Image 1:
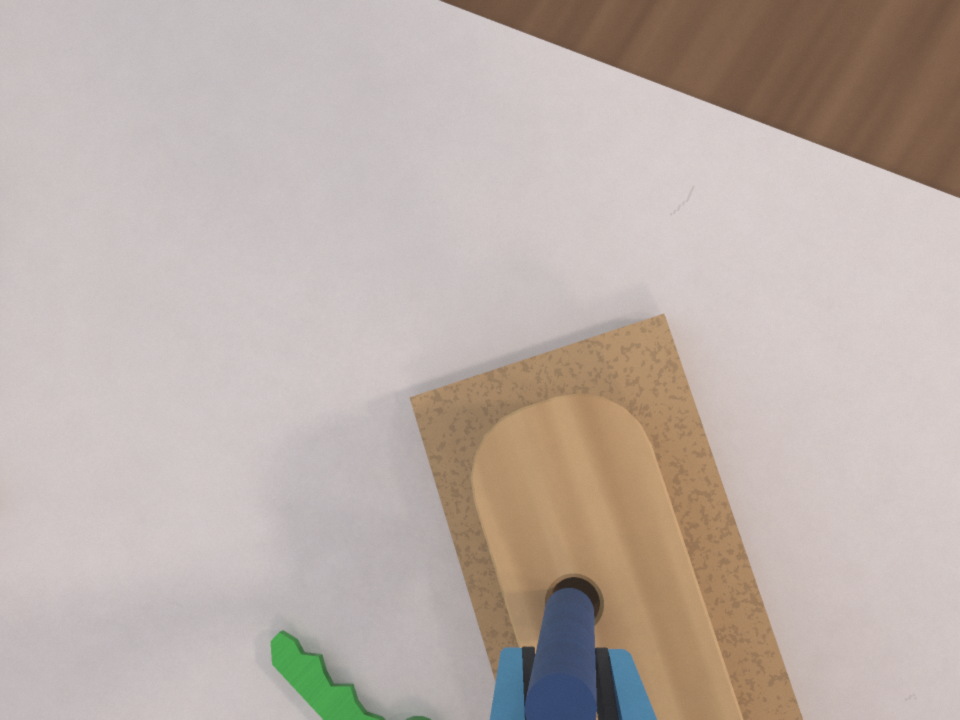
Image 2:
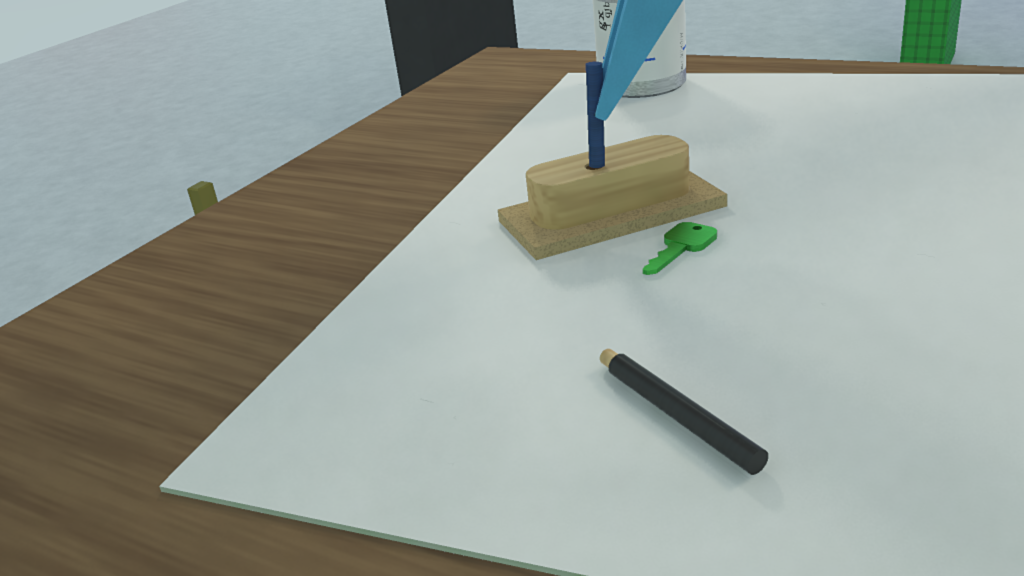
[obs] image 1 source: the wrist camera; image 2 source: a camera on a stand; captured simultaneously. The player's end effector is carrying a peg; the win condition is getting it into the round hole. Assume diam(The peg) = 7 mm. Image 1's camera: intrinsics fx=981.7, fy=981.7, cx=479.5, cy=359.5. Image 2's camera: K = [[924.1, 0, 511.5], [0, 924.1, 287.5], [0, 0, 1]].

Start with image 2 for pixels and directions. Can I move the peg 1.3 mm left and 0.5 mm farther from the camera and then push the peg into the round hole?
Not yet. Swing the peg's tail end 2° left and 3° closer to the camera, pivoting on its tip. Then make that move, and push it straight in.
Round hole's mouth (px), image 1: (574, 603)
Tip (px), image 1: (569, 612)
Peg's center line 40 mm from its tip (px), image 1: (561, 697)
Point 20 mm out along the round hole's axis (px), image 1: (563, 629)
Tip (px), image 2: (597, 165)
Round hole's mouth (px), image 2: (594, 166)
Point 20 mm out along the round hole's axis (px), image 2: (590, 122)
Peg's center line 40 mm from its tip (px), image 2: (594, 73)
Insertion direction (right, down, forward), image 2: [0.11, 0.86, 0.49]
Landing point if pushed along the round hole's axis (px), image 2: (597, 166)
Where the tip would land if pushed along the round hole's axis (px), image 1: (569, 612)
